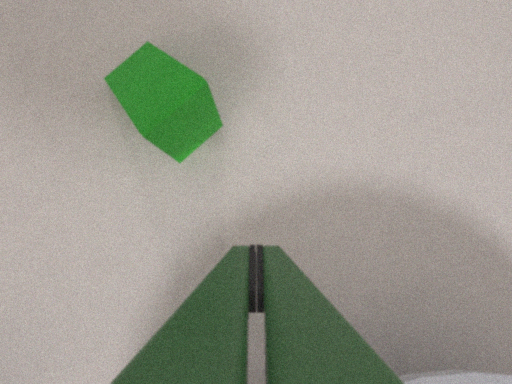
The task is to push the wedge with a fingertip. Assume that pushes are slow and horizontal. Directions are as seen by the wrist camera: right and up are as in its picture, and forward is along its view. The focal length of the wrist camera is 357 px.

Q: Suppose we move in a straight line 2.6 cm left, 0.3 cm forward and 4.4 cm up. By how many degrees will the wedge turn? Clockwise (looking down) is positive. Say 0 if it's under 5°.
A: 0

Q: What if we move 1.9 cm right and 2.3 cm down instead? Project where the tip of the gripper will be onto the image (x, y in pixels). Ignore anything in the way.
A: [319, 331]

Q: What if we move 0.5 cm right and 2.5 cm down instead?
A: [274, 338]

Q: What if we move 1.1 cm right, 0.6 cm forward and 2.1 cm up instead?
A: [290, 183]

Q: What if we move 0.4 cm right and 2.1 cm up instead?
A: [269, 182]
